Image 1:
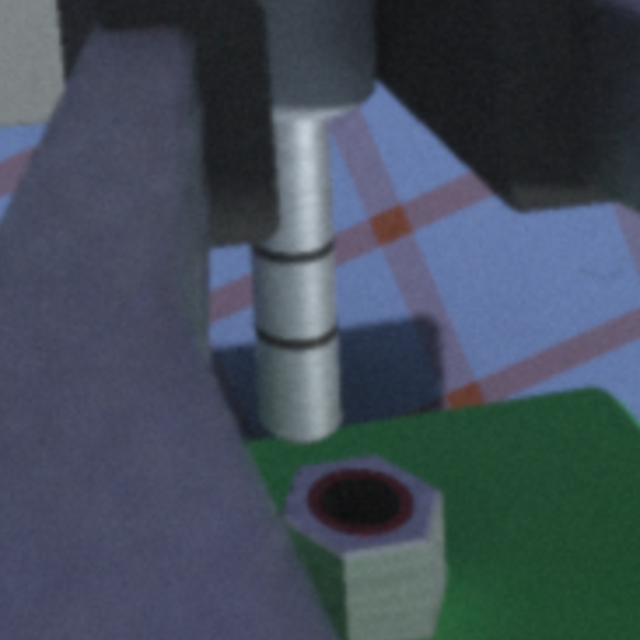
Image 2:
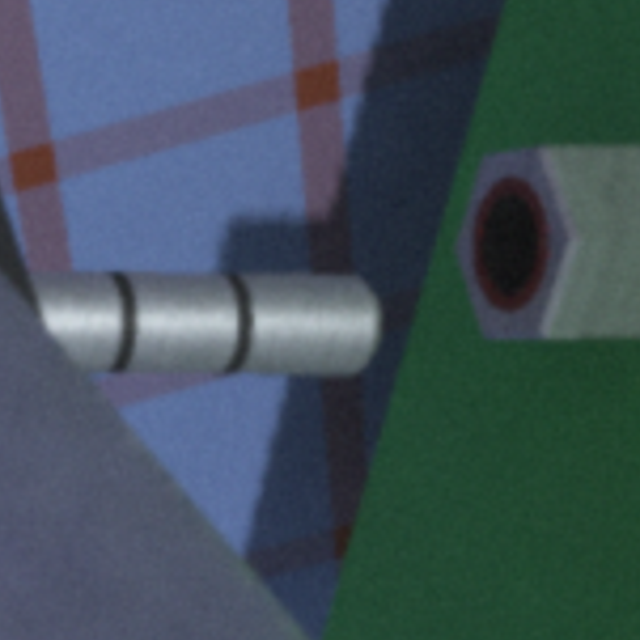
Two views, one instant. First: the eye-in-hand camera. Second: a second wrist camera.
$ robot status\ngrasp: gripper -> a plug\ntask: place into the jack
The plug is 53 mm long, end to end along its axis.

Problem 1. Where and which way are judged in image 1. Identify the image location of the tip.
[300, 426]

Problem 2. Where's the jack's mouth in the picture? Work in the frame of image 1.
[360, 501]

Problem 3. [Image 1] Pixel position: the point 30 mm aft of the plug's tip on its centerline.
[284, 84]

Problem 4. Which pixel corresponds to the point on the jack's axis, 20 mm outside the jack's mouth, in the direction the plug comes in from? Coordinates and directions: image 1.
[347, 290]

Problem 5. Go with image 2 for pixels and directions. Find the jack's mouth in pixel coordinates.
[509, 244]

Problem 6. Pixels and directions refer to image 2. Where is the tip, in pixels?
[364, 324]

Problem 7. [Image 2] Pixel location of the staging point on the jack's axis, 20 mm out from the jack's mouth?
[211, 246]

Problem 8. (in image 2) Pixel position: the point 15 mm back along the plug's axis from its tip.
[140, 322]

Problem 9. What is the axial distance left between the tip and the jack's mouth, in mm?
9.2 mm

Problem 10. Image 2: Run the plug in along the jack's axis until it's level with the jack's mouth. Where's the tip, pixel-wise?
[498, 323]

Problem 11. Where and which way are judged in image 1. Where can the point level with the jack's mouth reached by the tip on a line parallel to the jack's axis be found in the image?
[306, 521]

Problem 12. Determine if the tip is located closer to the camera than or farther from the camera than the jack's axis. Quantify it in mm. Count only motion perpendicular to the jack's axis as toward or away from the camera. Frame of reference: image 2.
Farther, 1.2 mm

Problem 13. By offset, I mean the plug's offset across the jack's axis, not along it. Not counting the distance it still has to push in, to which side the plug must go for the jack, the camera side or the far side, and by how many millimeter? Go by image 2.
To the camera side, 1.2 mm.

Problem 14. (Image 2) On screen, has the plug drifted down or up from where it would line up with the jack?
Down

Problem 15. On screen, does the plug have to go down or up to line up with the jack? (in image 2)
Up

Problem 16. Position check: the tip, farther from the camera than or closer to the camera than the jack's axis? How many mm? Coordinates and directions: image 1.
Closer, 2.7 mm

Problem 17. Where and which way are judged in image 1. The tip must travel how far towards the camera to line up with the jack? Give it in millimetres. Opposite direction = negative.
-2.7
